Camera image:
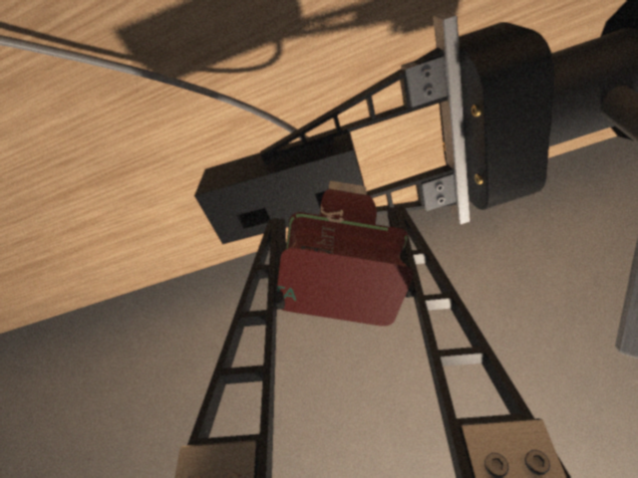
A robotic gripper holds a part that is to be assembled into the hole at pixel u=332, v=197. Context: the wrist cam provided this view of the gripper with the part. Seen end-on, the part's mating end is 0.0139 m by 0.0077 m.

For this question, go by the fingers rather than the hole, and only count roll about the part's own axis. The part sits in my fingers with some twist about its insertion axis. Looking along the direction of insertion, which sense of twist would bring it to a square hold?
Counterclockwise

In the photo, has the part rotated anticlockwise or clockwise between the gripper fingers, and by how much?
It has rotated 14° clockwise between the fingers.

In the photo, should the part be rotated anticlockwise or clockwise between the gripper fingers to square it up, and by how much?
It should be rotated 14° anticlockwise between the fingers.

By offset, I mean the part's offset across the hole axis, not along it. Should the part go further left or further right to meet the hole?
left

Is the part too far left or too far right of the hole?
right

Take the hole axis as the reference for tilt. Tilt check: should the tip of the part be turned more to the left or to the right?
left

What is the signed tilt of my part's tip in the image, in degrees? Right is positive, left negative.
6°

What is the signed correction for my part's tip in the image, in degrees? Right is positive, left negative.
-6°

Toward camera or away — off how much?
20 mm toward the camera.

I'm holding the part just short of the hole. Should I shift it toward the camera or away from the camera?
I should shift it away from the camera.

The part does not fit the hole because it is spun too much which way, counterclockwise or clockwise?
clockwise

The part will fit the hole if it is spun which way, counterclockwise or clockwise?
counterclockwise
